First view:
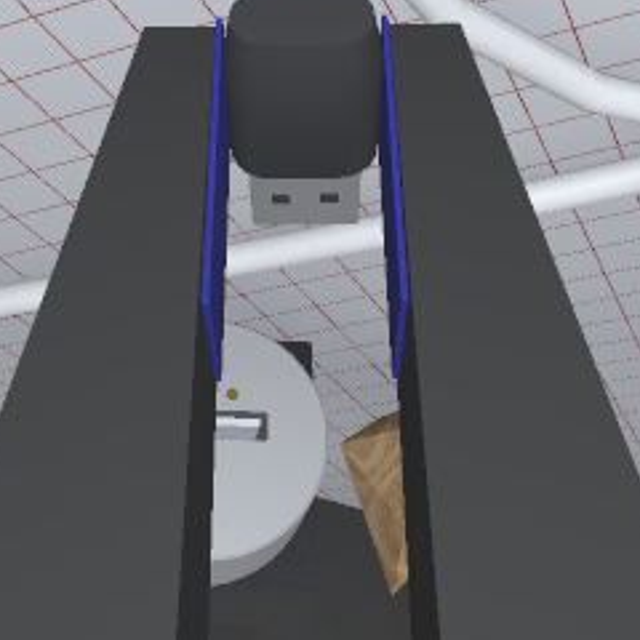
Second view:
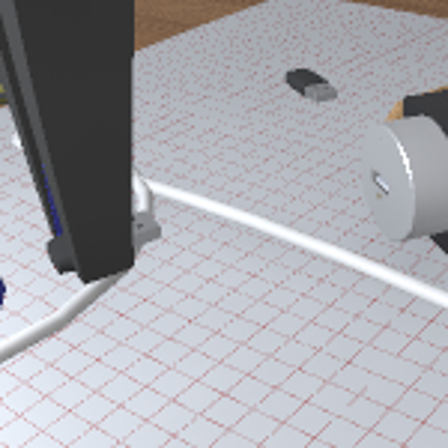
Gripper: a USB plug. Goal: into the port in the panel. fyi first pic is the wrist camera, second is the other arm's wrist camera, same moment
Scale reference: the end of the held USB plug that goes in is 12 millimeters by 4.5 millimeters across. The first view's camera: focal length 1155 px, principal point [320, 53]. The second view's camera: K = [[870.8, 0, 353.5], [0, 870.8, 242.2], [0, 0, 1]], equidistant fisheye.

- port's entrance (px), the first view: [231, 425]
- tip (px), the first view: [305, 208]
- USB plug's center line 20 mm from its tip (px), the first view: [303, 104]
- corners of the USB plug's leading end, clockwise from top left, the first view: [253, 192], [357, 190], [358, 224], [252, 226]
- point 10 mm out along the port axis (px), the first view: [238, 403]
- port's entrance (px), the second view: [380, 182]
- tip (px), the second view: [153, 223]
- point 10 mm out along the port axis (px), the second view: [353, 187]
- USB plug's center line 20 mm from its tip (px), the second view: [94, 243]
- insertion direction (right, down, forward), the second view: [0.91, -0.21, 0.35]
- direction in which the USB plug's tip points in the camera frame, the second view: [0.83, -0.32, 0.47]
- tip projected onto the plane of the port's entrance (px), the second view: [380, 175]
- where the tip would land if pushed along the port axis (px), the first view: [231, 440]
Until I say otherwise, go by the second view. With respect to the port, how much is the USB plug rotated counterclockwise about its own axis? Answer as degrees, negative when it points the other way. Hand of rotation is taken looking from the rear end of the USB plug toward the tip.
-1
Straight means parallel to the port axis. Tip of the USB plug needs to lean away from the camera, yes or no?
No
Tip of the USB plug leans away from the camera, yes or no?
Yes
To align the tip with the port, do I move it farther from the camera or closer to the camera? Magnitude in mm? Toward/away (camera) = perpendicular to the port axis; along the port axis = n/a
1.3 mm farther
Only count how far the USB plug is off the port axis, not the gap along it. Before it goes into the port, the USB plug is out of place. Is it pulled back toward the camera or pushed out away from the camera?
Pulled back
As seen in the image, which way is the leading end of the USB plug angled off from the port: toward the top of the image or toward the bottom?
top
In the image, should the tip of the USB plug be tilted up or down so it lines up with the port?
down
